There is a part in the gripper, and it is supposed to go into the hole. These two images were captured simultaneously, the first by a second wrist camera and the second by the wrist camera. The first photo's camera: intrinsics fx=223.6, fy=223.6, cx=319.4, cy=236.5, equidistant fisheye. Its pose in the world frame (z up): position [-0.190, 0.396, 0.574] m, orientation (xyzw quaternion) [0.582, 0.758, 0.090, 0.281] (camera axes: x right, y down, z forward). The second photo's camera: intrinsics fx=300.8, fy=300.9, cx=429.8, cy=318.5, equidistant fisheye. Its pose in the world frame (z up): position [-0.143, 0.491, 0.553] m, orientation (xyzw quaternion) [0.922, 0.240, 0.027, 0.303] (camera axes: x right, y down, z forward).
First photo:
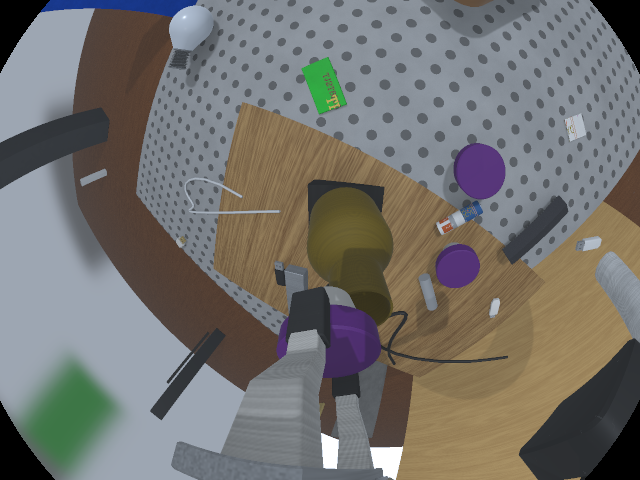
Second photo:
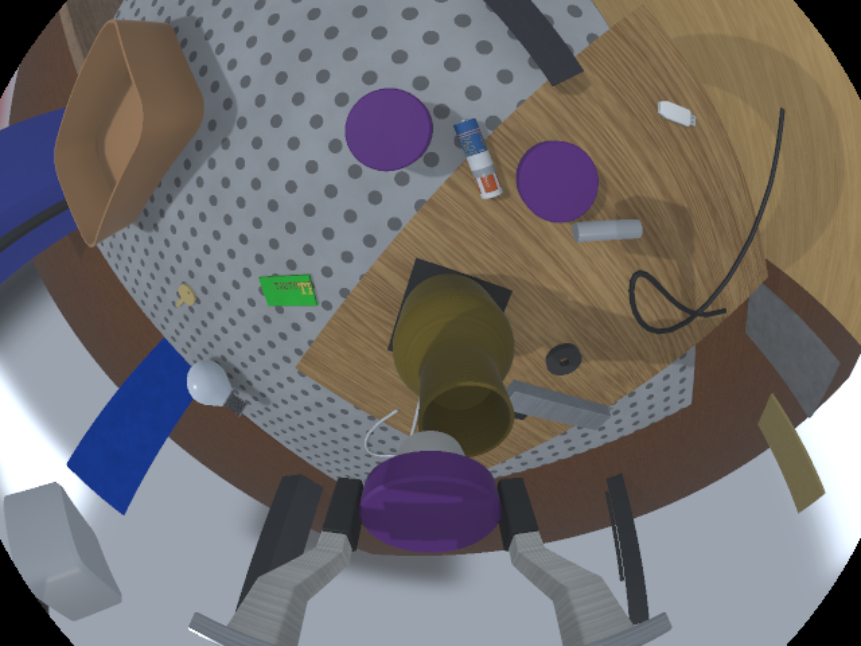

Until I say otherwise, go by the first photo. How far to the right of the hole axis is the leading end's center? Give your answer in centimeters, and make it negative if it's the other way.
-1.9
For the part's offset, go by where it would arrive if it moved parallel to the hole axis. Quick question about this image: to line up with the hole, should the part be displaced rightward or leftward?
It should be displaced rightward.
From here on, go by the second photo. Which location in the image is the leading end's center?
[430, 454]
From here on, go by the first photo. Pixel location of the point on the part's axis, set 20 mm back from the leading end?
[328, 332]
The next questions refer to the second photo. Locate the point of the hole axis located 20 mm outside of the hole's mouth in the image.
[472, 459]
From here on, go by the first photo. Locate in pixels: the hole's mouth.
[361, 312]
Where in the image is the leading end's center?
[328, 303]
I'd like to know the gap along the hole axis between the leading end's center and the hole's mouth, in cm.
0.0
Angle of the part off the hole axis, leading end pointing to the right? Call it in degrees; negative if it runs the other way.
0
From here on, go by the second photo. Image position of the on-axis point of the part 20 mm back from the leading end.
[430, 490]
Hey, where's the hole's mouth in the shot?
[466, 423]
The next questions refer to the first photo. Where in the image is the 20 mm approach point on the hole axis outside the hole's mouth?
[366, 340]
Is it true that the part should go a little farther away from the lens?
Yes
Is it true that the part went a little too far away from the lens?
No
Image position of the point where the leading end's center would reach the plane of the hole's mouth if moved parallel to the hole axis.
[328, 303]
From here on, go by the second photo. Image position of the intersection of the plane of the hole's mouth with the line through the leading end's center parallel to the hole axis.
[430, 454]
